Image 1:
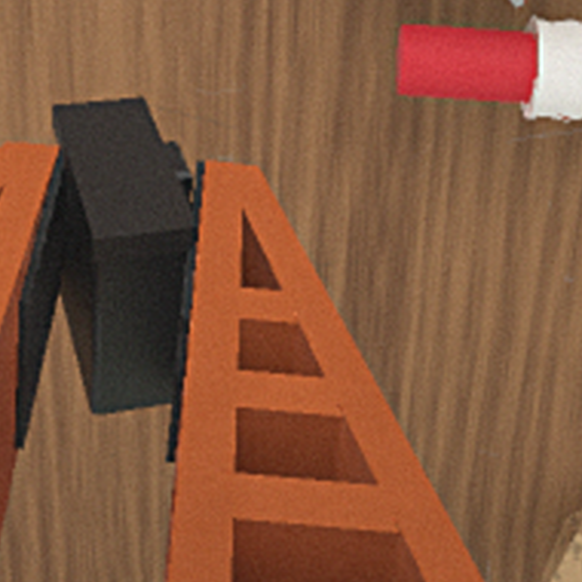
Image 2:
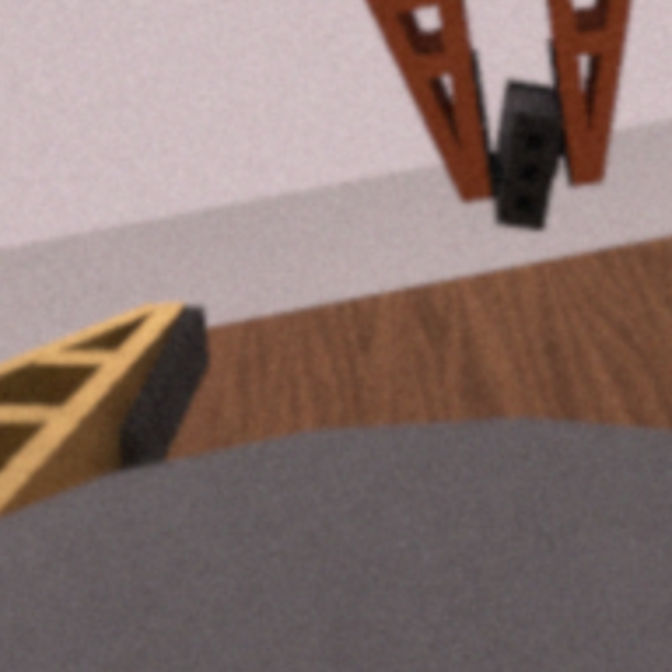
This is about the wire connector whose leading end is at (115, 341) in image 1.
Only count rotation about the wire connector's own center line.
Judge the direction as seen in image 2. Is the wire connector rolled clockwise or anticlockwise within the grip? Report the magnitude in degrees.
clockwise, 18°
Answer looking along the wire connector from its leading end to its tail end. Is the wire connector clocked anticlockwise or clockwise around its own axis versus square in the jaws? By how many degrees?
clockwise, 18°
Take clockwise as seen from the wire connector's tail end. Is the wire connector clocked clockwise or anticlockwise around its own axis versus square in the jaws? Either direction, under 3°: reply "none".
anticlockwise
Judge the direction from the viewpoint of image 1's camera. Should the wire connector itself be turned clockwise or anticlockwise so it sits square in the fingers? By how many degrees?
clockwise, 18°
